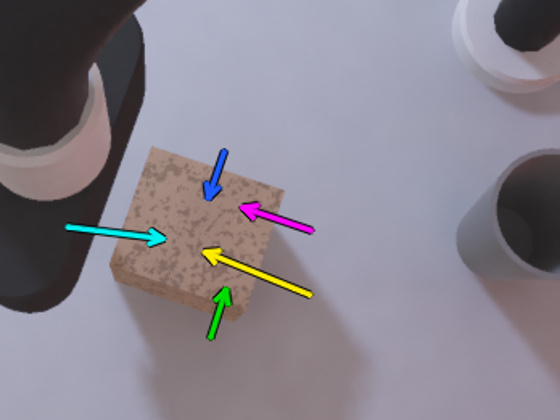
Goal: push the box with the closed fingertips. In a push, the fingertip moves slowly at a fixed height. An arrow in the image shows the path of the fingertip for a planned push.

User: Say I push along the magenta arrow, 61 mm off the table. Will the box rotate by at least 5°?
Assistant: Yes.
